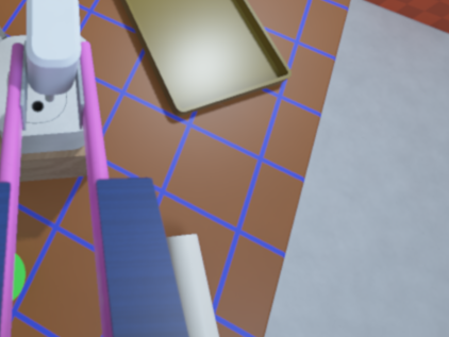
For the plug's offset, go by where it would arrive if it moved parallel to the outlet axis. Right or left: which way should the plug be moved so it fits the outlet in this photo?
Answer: left
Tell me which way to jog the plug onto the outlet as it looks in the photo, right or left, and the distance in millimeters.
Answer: Left, 6 millimeters
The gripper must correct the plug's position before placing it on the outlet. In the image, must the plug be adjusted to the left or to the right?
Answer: To the left
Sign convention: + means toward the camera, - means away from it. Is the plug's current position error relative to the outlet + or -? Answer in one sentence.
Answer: The error is +.
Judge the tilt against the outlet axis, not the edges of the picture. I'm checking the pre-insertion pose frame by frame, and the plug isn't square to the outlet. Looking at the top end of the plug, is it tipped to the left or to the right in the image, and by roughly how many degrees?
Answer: To the right, about 2°
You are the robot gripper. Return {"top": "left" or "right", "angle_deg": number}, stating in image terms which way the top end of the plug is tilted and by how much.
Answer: {"top": "right", "angle_deg": 2}
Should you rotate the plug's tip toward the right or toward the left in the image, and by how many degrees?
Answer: Toward the right, 2°
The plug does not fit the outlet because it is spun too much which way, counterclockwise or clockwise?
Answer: clockwise
